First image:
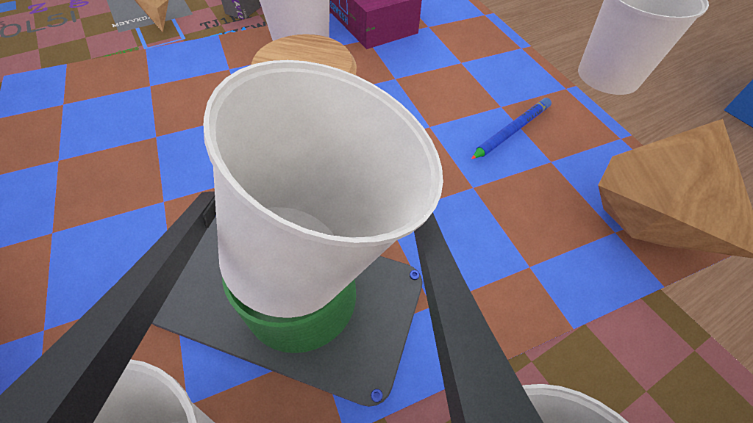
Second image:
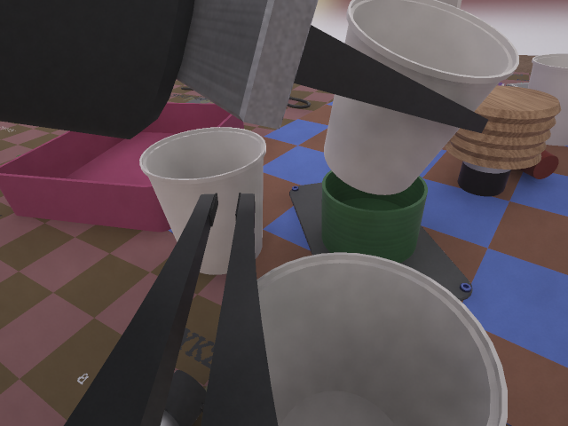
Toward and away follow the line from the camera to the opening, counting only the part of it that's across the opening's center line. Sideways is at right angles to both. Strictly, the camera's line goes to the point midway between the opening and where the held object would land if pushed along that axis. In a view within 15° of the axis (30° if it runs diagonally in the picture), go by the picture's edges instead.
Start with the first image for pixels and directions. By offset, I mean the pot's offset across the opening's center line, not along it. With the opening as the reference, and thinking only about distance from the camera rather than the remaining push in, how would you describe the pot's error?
Closer to the camera than the target
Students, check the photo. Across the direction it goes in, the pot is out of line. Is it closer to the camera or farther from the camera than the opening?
Closer
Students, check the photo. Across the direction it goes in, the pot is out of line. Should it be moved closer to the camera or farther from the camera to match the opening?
Farther
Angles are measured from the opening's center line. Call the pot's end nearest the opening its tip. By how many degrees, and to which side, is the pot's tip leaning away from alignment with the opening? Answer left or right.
20 degrees, left
